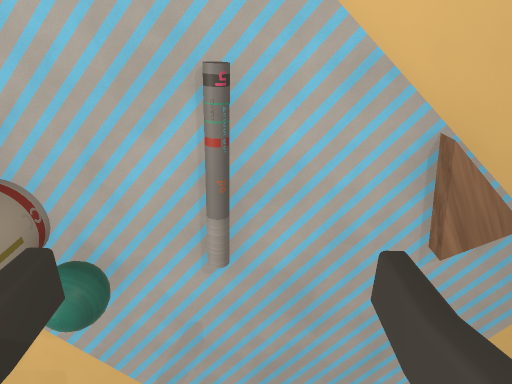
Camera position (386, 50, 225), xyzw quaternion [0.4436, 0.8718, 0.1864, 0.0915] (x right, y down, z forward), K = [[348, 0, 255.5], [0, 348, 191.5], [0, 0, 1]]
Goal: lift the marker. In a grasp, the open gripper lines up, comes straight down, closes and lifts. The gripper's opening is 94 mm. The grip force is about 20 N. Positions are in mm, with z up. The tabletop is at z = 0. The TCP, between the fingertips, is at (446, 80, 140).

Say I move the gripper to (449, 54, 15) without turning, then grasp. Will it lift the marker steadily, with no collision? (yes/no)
no

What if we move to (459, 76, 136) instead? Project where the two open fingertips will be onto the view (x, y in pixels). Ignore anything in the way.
(38, 290) and (334, 292)

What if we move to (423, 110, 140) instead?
(186, 274) and (499, 276)

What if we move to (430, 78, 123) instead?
(99, 210) and (386, 212)

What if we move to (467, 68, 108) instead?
(50, 247) and (290, 249)
